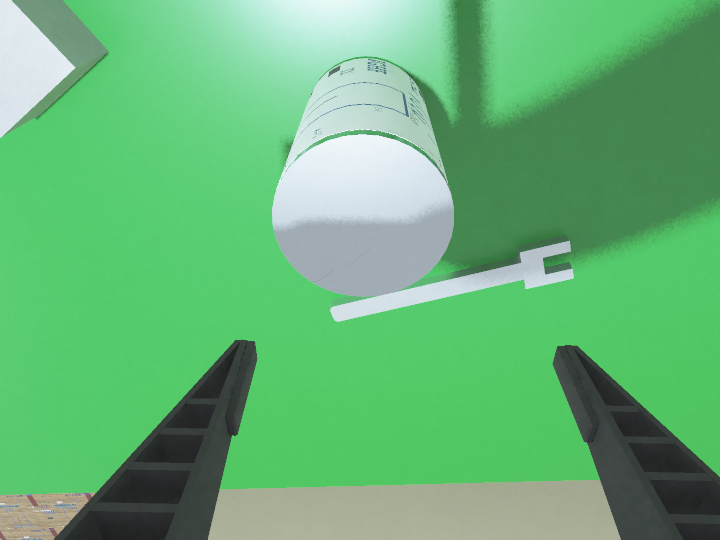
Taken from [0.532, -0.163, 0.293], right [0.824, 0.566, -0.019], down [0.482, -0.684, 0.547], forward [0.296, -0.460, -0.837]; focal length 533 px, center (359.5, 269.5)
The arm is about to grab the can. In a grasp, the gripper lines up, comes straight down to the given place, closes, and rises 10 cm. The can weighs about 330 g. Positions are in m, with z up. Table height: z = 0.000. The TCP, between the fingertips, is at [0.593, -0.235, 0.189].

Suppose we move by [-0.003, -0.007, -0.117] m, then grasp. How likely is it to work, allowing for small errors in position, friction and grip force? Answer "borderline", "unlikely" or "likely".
borderline

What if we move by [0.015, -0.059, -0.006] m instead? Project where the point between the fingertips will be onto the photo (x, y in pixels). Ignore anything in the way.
[331, 470]

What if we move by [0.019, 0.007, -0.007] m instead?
[473, 349]

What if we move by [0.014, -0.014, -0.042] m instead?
[406, 312]

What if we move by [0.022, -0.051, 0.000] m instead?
[363, 481]

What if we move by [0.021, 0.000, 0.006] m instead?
[468, 401]

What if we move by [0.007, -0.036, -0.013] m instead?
[352, 405]

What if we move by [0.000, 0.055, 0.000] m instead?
[562, 191]

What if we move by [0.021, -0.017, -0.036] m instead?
[419, 338]
